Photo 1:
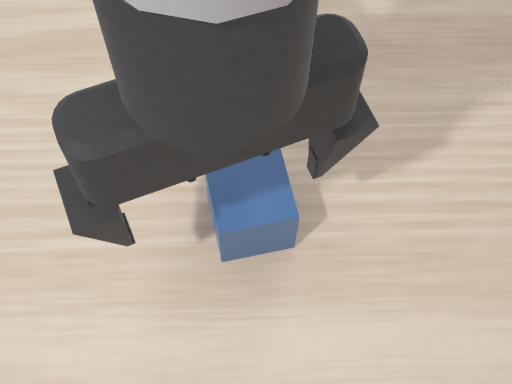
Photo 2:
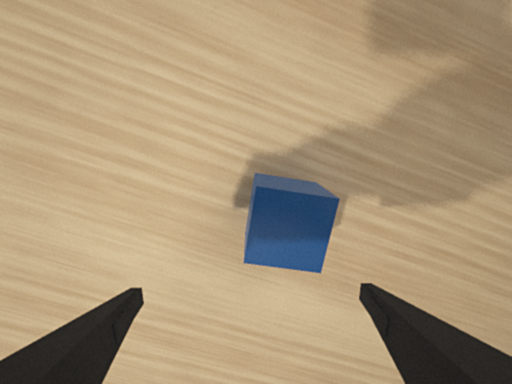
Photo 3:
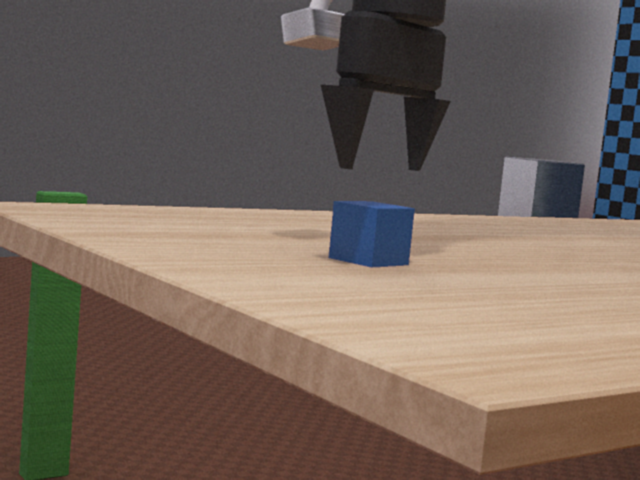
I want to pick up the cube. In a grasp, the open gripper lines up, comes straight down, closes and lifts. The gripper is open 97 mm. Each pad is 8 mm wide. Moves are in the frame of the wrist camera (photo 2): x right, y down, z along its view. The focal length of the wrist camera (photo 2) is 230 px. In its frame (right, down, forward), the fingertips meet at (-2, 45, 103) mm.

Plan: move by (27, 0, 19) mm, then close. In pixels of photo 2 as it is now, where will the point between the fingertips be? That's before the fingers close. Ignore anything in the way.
(303, 276)

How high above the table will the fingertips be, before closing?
57 mm

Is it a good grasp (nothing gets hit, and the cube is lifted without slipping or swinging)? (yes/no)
no

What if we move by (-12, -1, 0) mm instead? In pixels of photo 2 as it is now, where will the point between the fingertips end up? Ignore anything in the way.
(225, 291)

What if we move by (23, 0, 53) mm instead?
(287, 258)
